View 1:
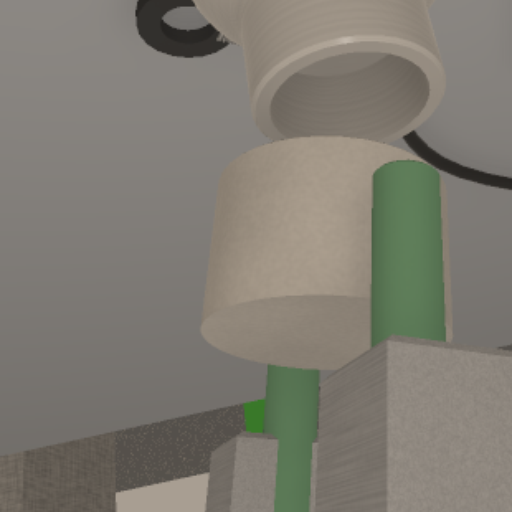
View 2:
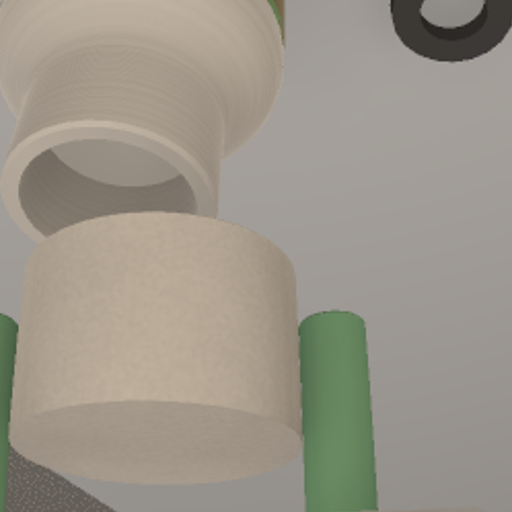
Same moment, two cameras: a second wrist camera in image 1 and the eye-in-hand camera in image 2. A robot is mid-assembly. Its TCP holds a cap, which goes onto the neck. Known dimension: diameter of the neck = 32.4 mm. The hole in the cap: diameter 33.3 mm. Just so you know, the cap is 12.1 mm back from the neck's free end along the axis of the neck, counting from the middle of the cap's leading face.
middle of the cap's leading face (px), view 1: [333, 195]
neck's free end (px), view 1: [350, 104]
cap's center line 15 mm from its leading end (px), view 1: [330, 280]
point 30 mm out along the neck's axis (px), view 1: [385, 272]
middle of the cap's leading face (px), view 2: [159, 281]
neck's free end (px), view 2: [106, 204]
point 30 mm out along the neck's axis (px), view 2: [73, 380]
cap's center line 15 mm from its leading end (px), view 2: [157, 382]
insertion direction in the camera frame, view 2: [0.08, -0.79, 0.61]
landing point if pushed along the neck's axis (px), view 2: [168, 215]
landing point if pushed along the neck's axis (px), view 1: [322, 134]

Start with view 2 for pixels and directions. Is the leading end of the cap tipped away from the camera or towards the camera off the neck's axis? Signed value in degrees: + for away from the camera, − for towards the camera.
-9.3

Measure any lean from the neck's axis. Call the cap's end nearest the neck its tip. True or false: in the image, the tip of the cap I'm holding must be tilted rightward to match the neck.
True

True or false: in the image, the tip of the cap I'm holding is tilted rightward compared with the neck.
False

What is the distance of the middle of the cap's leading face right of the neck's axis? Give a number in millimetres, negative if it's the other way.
+9.2

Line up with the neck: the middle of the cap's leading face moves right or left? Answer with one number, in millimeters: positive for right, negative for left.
-9.2

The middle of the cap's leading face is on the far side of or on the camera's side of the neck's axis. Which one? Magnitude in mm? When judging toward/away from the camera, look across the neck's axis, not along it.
0.2 mm to the far side
